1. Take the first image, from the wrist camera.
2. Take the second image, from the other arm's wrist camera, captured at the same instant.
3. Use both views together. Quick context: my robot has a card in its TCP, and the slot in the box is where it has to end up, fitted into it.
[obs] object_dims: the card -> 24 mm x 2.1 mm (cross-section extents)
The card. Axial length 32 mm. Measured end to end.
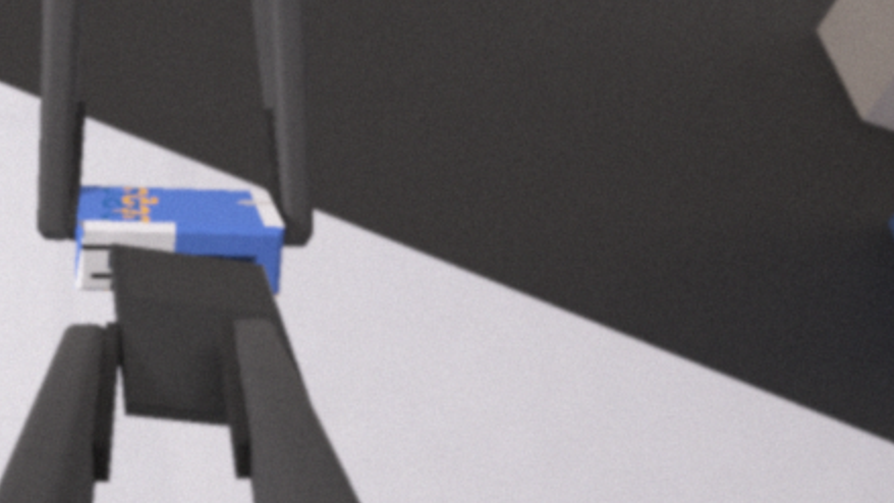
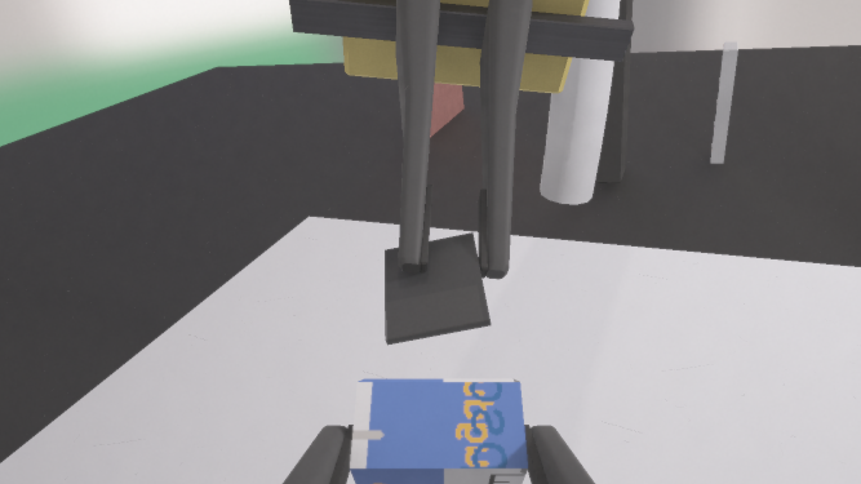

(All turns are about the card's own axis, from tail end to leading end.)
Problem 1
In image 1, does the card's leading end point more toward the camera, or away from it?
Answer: Away

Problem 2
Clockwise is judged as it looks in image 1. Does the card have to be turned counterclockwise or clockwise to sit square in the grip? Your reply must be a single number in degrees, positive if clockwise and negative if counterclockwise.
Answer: -16

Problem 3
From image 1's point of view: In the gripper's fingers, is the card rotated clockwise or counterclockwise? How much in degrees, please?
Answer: Clockwise, 16 deg
